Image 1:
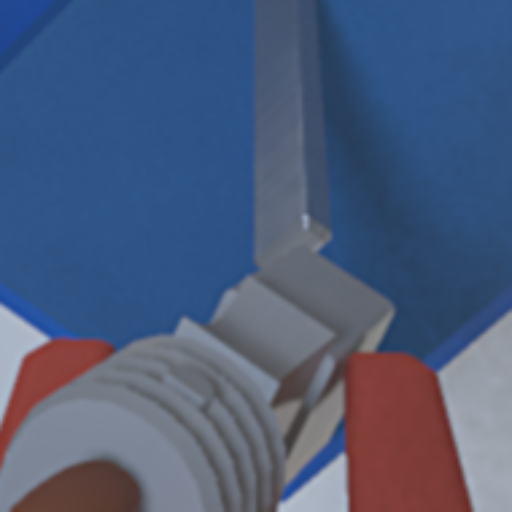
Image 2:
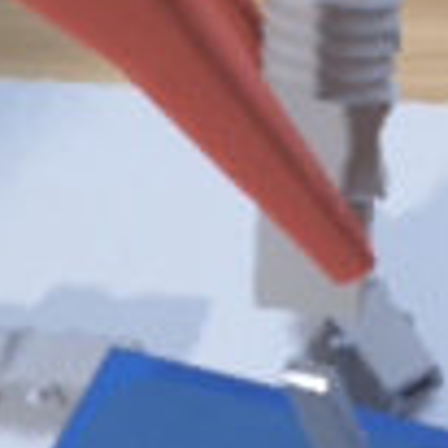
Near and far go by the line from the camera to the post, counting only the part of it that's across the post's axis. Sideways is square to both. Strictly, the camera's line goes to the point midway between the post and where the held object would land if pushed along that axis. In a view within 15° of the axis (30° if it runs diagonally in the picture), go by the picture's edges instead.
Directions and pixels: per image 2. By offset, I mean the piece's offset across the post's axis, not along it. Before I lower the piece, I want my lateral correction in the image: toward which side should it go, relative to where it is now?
The left.

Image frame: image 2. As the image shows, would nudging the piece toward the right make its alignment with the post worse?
Yes

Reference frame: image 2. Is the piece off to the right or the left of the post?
It's off to the right.

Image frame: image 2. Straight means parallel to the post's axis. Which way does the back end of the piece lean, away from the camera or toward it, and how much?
Away from the camera, 24 degrees.

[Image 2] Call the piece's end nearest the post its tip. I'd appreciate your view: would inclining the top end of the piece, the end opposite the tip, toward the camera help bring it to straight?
Yes

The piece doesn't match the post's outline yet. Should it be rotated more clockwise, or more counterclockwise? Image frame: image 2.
It should be rotated more clockwise.

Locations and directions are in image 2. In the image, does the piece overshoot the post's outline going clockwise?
No.

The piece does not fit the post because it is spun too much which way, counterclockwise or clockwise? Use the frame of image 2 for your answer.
counterclockwise

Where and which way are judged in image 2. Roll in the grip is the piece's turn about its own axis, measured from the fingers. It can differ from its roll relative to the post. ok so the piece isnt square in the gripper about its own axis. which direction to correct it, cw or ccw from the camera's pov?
ccw

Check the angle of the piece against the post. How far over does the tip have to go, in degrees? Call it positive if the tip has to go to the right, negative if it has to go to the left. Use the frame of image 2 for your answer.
+23°

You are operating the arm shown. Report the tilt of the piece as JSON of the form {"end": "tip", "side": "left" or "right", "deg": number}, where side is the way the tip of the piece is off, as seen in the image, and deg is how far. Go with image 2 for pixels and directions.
{"end": "tip", "side": "left", "deg": 23}
